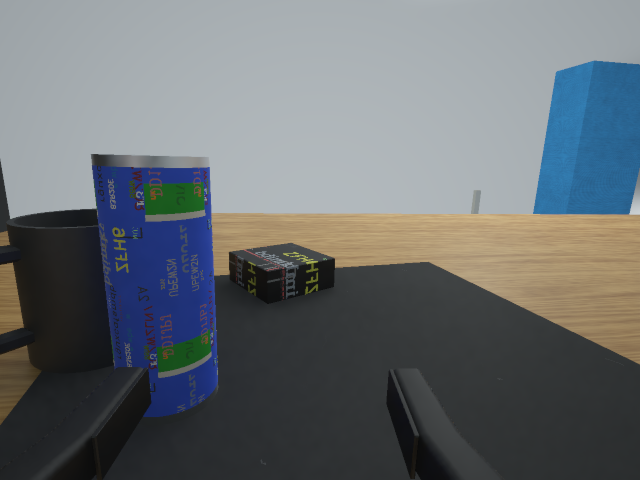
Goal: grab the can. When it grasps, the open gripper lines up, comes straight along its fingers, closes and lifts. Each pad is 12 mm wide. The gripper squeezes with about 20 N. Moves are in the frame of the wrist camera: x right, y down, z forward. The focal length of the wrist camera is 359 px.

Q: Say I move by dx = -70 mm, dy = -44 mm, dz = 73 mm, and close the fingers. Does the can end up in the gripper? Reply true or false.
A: true

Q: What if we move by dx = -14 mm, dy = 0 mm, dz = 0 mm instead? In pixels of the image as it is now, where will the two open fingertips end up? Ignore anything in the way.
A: (104, 385) and (342, 386)

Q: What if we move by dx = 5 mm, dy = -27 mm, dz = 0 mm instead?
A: (166, 294) and (402, 297)

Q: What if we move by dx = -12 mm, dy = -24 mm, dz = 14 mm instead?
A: (135, 298) and (346, 301)

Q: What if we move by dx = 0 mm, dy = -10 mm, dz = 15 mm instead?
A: (171, 337) and (379, 339)

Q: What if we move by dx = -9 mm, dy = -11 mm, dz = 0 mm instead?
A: (121, 349) and (359, 350)

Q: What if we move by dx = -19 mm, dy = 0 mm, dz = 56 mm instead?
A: (166, 335) and (323, 337)

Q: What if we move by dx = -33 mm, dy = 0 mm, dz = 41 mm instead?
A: (119, 344) and (292, 346)
